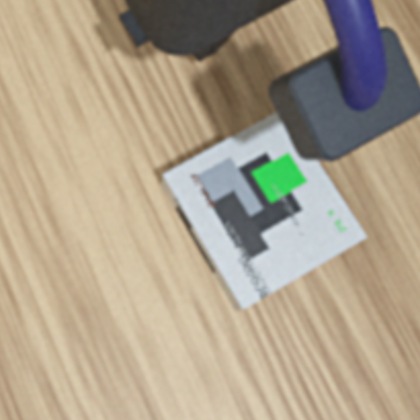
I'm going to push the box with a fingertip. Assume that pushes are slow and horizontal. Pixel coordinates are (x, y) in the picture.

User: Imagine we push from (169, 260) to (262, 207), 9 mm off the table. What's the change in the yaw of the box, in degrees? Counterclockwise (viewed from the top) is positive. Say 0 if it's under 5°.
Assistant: 0
